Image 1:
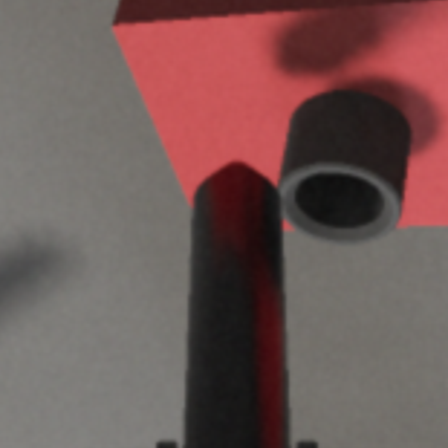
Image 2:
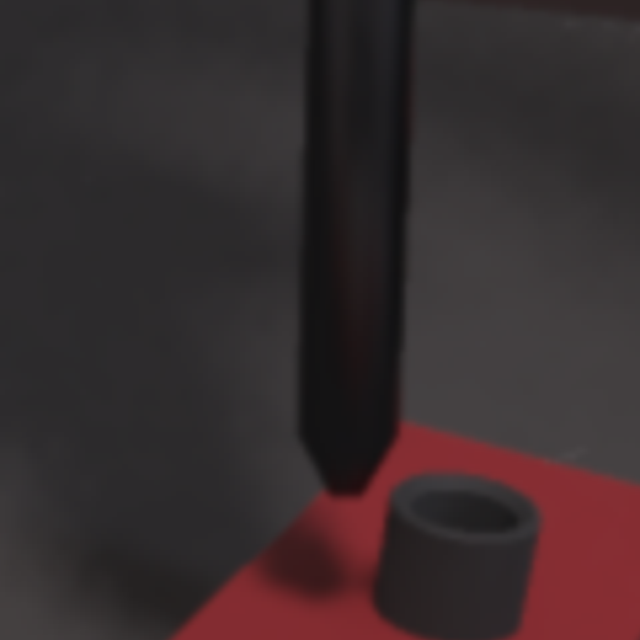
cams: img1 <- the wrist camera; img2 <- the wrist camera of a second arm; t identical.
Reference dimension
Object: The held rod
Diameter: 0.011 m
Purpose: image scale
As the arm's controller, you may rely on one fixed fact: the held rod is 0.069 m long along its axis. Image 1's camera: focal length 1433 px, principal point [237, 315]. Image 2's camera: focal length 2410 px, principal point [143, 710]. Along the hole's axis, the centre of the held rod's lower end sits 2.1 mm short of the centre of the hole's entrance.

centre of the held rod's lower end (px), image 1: [236, 172]
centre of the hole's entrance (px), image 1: [338, 207]
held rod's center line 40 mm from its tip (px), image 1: [236, 399]
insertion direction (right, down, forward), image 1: [0.16, -0.82, 0.55]
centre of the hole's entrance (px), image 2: [466, 503]
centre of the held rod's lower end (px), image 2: [345, 496]
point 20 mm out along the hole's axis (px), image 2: [498, 328]
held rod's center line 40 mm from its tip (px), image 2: [358, 101]
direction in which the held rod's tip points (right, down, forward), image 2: [-0.01, 0.97, 0.25]
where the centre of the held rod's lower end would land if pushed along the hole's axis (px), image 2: [342, 514]
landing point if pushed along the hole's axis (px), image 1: [239, 159]
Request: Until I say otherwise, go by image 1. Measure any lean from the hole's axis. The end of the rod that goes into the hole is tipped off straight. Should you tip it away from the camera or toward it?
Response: toward
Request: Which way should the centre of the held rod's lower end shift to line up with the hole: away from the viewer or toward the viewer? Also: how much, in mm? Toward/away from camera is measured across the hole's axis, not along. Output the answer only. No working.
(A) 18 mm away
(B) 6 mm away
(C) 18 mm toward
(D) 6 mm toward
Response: B
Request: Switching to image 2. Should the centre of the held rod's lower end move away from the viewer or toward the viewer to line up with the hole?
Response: away
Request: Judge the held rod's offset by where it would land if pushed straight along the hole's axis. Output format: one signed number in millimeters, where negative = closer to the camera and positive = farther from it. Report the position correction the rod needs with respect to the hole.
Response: 8
